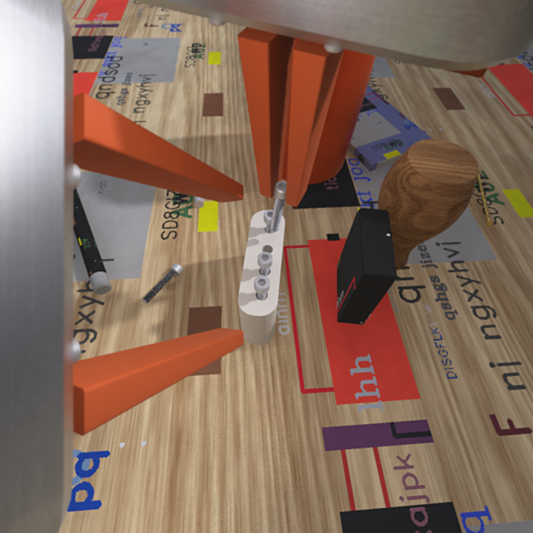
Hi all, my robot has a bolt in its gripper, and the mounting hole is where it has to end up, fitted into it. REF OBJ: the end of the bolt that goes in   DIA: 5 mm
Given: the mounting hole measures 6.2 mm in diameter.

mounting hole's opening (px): (267, 249)
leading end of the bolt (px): (274, 228)
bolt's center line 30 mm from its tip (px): (282, 191)
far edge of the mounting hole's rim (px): (267, 244)
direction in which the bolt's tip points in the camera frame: [-0.10, 0.50, 0.86]
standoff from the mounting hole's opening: 9.2 mm
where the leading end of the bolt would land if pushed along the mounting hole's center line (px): (273, 238)
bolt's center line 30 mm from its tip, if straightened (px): (276, 188)
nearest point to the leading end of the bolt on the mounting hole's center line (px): (267, 239)
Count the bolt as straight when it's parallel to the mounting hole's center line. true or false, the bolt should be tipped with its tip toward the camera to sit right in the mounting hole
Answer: true
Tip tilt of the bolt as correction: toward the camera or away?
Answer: As correction, the tip should be tilted 2° toward the camera.
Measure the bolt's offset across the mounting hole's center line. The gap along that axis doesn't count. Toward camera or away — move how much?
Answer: 7.9 mm toward the camera.
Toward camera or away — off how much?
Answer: 7.9 mm away from the camera.
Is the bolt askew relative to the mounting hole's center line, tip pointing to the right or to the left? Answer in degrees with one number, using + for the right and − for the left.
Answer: -5
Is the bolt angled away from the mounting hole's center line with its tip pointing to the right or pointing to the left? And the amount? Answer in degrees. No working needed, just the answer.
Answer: left, 5°
